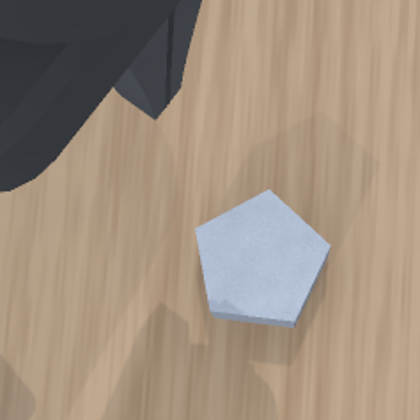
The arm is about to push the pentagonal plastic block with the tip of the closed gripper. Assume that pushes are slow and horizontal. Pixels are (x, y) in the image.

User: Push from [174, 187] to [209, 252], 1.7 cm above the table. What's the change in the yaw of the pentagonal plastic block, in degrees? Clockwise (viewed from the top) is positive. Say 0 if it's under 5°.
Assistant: -22

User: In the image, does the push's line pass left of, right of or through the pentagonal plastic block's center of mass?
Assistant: Left of it

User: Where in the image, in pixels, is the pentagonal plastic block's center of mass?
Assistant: [260, 263]

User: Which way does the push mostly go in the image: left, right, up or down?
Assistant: down
